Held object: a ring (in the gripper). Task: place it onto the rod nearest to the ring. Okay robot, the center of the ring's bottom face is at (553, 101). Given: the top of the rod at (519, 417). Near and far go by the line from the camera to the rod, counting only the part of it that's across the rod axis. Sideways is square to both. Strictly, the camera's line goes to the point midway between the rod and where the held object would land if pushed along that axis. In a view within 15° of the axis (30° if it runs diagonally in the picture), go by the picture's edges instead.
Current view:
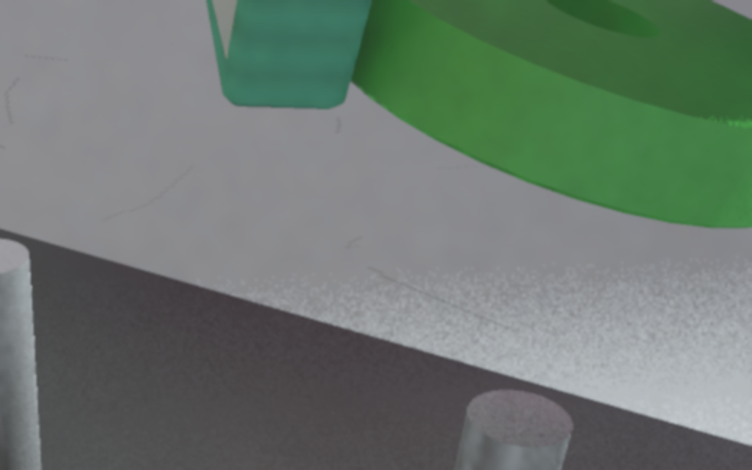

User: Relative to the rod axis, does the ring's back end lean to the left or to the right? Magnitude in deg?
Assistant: 14.4 degrees right
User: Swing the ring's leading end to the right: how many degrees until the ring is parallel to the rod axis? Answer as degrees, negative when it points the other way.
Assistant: +14.4
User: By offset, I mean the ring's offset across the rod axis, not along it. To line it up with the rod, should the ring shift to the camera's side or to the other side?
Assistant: the camera's side
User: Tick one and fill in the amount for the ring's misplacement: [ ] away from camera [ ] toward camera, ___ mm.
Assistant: Away from camera, 9.4 mm
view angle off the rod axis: 56.9 degrees
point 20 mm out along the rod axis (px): (598, 95)
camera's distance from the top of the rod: 7.6 cm
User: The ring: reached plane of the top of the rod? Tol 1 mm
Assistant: no
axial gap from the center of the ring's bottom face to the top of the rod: 16.2 mm
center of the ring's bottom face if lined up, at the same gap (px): (581, 166)
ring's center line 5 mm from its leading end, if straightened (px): (573, 14)
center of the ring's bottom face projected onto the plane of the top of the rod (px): (501, 336)
